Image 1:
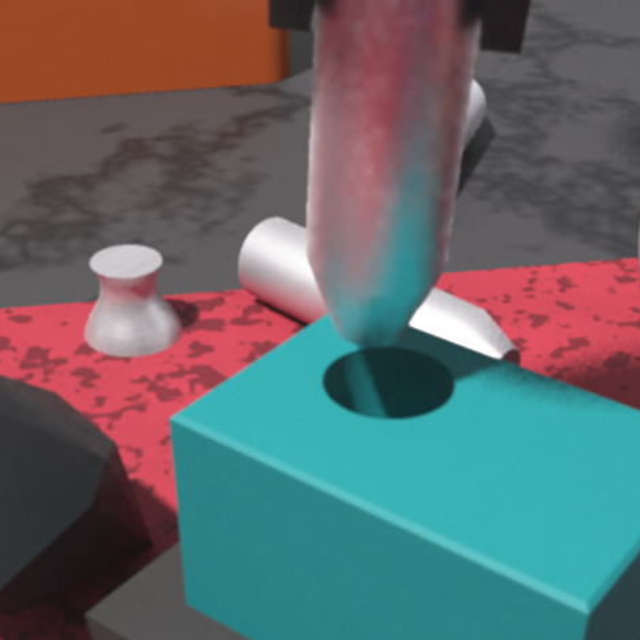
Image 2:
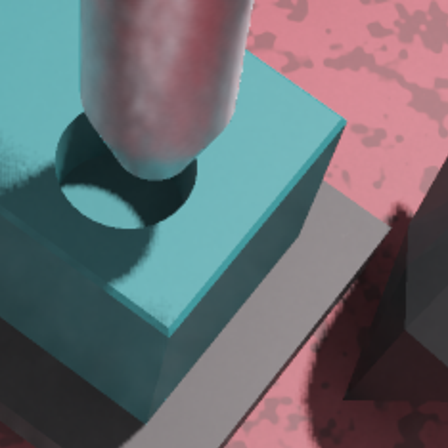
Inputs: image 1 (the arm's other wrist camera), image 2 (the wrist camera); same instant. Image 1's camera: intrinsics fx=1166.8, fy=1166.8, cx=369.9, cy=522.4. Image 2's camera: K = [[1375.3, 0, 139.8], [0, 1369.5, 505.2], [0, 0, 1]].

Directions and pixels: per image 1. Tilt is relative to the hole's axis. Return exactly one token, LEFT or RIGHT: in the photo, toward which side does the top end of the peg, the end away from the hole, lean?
RIGHT

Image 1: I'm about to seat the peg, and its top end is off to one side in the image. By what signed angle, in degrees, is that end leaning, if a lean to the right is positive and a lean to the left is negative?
3°

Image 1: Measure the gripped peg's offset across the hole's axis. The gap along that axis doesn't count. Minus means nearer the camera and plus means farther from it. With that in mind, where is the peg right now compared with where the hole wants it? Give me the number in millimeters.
+2 mm

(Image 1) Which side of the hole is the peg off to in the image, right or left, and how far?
Left, 3 mm

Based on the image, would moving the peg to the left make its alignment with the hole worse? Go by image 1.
Yes

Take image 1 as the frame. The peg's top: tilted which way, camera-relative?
Toward the camera.

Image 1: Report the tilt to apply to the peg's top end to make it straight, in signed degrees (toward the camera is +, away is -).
-5°
